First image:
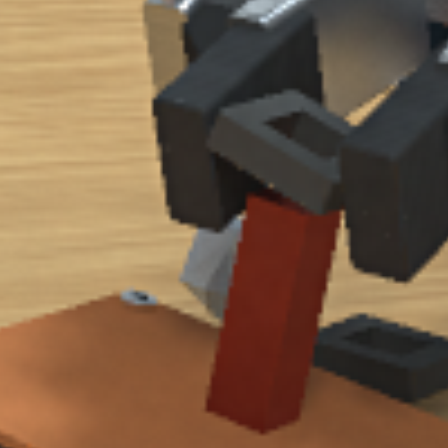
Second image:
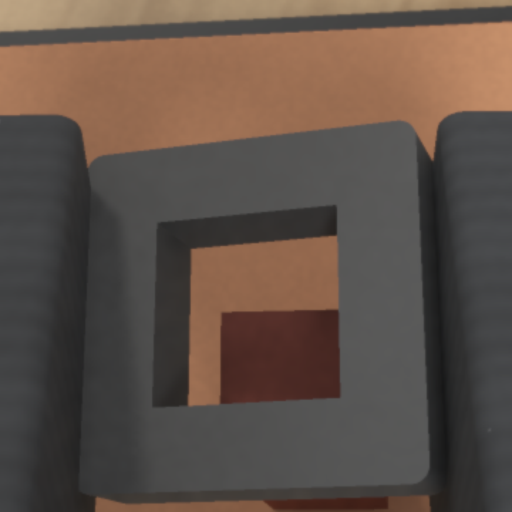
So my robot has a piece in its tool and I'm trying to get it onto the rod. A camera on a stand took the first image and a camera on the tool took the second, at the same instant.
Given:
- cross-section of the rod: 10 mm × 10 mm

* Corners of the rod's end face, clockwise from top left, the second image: [220, 312], [372, 308], [377, 464], [219, 465]
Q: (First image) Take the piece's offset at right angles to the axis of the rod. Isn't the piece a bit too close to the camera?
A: Yes
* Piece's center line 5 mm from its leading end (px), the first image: [311, 139]
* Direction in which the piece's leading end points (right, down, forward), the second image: [0.32, 0.32, 0.89]
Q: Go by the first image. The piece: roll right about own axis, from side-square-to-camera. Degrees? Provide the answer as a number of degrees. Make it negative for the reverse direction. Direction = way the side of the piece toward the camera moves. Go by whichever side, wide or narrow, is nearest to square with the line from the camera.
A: -24.9
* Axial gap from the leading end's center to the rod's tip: 5.4 mm
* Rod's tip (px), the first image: [296, 199]
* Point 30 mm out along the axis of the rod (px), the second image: [237, 267]
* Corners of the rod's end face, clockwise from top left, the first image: [248, 193], [285, 183], [344, 205], [307, 216]
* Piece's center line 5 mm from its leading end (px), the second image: [249, 309]
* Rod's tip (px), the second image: [296, 386]
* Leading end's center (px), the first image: [299, 169]
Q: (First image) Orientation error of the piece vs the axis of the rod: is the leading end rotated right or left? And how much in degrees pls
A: Left, 9.6 degrees
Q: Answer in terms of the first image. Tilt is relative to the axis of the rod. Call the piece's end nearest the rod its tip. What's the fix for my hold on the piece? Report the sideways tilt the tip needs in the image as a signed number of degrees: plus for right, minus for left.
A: 9.6°
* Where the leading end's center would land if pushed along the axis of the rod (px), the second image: [283, 345]
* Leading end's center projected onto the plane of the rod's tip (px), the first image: [291, 204]
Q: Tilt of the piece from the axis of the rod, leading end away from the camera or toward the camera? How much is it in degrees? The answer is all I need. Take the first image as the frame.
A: Away, 6.3 degrees
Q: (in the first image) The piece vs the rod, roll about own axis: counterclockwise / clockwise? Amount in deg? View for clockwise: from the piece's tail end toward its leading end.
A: Counterclockwise, 0.2 degrees
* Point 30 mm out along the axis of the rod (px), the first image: [337, 2]
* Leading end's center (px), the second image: [274, 328]
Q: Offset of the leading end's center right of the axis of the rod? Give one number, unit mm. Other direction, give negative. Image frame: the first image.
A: -0.5
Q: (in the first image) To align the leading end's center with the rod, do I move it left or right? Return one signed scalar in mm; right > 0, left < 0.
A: +0.5
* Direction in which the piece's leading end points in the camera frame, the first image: [-0.25, 0.87, 0.41]
